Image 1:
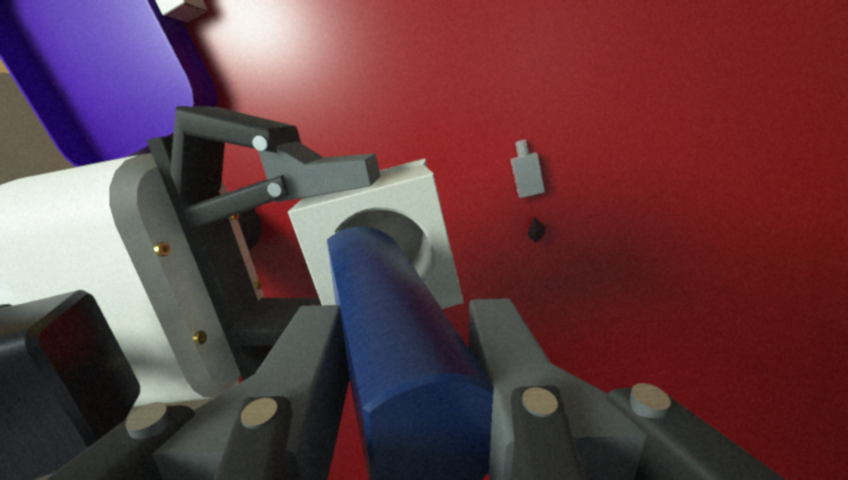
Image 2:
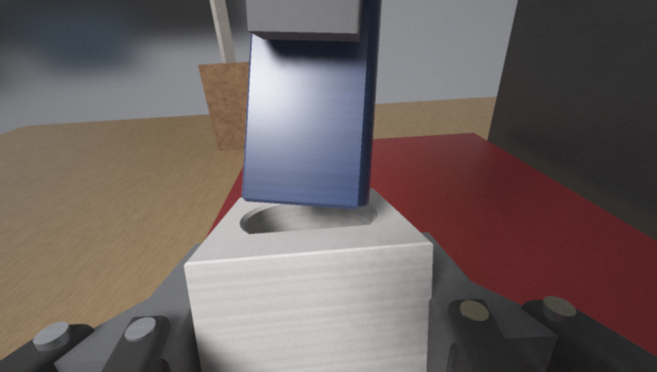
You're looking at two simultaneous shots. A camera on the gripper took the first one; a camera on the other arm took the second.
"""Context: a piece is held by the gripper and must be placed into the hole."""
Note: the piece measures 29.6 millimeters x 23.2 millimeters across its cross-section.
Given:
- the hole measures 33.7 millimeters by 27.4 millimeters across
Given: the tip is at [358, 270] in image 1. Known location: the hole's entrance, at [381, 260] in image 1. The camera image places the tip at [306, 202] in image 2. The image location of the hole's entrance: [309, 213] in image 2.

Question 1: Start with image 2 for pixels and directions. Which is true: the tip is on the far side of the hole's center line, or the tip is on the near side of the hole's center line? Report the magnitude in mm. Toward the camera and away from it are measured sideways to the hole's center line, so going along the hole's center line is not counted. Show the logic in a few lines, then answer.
Image 2: tip at [306, 202], hole at [309, 213]
Image 1: tip at [358, 270], hole at [381, 260]
Let g be the gap along the axis, d the offset away from image 2's camera, and s the offset to the right in image 2
s ≈ -0.6 mm
In image 2 it looks 2.7 mm out along the axis: 0.95 g + 0.31 d = 2.7
In image 1 it looks -7.0 mm across the axis (right is positive): 0.96 d + 0.27 s = -7.0
Solving: g = 5.2 mm, d = -7.1 mm
=> 7.1 mm to the near side
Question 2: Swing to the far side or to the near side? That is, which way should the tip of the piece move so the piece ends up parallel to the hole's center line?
far side
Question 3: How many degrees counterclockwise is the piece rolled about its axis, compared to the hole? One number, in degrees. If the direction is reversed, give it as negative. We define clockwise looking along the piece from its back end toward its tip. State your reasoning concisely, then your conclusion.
Across its tip, its midline runs from [249, 198] to [365, 206]
Matched to the hole, that would run from [246, 199] to [363, 205]
So it's rolled about 11° clockwise
=> -11
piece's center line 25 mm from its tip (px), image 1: [373, 312]
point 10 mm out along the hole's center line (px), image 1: [381, 271]
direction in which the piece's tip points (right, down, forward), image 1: [-0.30, -0.34, 0.89]
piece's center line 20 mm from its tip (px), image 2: [311, 118]
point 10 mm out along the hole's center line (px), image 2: [306, 176]
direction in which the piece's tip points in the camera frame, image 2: [-0.06, 1.00, 0.02]
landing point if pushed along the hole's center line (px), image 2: [307, 223]
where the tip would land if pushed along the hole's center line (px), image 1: [359, 264]
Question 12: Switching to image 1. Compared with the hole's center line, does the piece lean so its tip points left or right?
left
